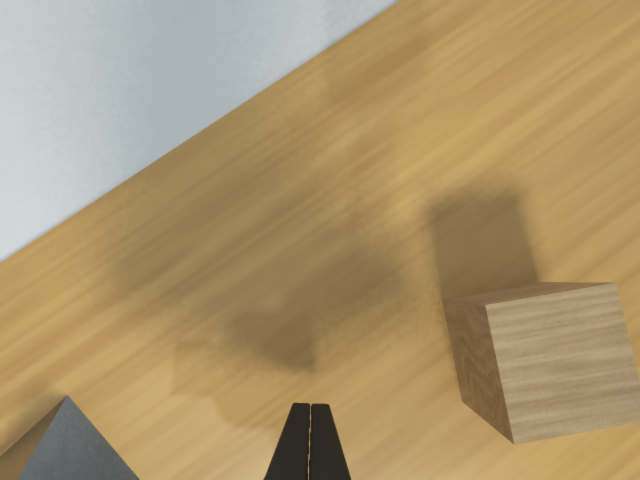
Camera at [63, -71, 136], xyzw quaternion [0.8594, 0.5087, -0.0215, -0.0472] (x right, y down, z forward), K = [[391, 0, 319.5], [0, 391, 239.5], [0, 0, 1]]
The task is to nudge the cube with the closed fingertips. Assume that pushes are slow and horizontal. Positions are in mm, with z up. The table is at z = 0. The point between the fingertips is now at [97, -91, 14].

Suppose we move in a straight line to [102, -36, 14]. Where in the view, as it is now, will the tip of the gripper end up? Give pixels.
[476, 335]

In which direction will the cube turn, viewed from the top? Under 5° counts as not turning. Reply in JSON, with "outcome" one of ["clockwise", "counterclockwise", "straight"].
{"outcome": "clockwise"}

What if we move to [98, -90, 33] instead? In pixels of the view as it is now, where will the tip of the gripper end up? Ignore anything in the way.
[315, 439]

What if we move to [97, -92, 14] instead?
[306, 414]

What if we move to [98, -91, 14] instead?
[312, 416]

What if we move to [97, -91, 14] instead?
[310, 412]

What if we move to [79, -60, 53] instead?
[398, 324]

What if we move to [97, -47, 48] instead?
[483, 363]
